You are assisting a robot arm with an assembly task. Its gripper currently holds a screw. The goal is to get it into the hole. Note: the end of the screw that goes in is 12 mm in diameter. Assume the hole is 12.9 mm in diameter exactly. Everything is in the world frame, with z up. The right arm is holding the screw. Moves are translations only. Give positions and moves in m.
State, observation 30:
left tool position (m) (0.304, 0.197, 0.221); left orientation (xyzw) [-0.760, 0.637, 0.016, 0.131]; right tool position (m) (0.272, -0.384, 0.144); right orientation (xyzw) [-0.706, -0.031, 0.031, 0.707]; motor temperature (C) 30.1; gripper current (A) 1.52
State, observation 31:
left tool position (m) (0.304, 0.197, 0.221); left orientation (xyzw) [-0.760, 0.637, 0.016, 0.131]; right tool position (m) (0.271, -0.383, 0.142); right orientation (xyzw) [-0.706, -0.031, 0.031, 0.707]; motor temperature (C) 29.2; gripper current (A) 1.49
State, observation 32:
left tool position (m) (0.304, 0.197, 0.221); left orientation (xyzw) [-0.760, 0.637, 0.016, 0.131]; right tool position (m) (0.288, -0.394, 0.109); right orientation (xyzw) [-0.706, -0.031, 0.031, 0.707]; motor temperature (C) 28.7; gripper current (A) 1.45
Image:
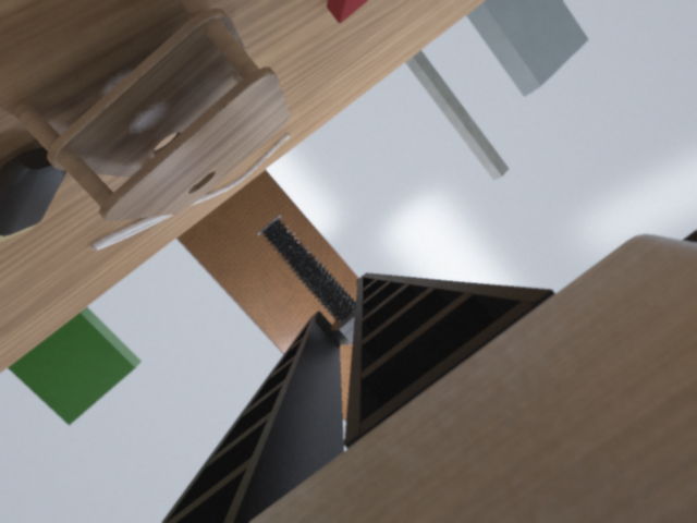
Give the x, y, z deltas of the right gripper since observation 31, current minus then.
(0.017, -0.011, -0.033)
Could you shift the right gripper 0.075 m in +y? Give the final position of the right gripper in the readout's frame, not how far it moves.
(0.288, -0.319, 0.109)
